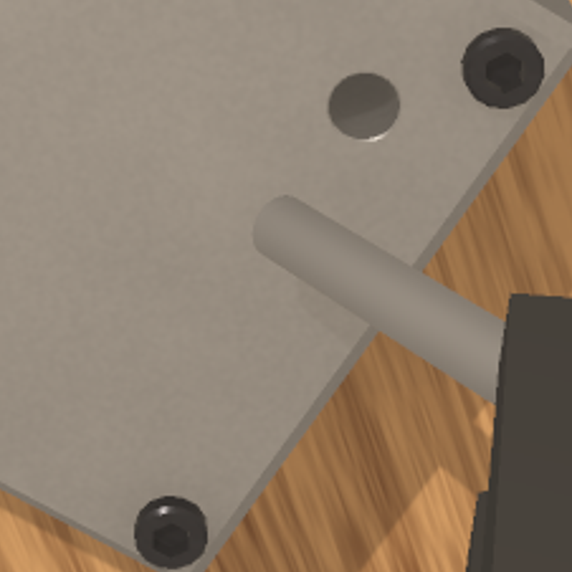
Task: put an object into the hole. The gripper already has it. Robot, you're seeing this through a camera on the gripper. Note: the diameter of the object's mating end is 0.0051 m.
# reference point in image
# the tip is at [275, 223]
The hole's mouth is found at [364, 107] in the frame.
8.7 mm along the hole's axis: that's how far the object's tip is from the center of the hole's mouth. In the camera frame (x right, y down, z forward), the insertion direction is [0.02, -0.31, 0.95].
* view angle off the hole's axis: 23°
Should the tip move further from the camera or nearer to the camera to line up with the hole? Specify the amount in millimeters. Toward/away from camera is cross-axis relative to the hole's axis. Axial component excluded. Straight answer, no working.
nearer, 5 mm
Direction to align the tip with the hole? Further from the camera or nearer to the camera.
nearer
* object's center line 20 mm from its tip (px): [446, 330]
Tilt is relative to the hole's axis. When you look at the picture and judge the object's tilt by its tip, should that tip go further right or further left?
The tip should go further right.
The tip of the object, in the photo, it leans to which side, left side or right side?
left
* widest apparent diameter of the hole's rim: 71 px
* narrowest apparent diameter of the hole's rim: 65 px
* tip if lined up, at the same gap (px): [376, 149]
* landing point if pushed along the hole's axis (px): [268, 177]
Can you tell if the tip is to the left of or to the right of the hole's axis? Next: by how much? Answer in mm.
left, 9 mm
